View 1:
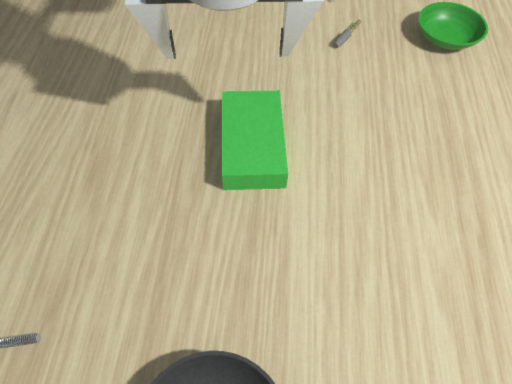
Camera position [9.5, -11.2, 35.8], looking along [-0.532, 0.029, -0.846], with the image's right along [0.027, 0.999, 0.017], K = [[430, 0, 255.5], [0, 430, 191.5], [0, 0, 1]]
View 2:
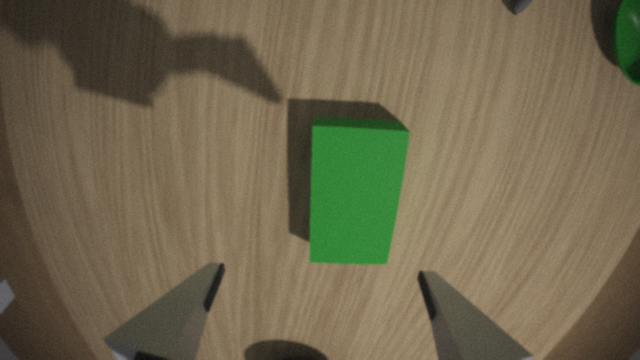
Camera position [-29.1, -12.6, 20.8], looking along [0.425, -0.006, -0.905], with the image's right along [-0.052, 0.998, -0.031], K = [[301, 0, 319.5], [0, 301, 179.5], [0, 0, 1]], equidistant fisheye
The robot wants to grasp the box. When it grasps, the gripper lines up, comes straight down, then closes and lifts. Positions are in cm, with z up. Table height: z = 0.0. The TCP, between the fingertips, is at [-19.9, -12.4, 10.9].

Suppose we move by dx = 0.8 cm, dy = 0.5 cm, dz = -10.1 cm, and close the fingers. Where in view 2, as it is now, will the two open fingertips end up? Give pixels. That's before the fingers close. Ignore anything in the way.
[272, 186] and [389, 190]

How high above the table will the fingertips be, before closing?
0.8 cm

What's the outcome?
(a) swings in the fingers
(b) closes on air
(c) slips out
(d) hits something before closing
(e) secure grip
d

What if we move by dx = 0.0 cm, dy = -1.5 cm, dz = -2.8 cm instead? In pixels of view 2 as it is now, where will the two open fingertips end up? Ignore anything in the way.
[213, 229] and [378, 238]

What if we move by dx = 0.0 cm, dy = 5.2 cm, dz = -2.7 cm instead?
[338, 240] and [489, 240]

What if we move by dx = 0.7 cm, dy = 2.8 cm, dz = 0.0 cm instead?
[284, 283] and [465, 283]

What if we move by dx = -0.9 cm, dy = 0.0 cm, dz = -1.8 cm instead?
[233, 229] and [413, 235]

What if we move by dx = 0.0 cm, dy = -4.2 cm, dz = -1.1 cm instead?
[157, 242] and [326, 256]

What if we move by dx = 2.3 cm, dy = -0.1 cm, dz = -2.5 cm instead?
[240, 268] and [396, 274]

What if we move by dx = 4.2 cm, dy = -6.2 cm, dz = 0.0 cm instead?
[139, 304] and [282, 326]

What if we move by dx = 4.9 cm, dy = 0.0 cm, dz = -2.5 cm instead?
[247, 298] and [389, 304]
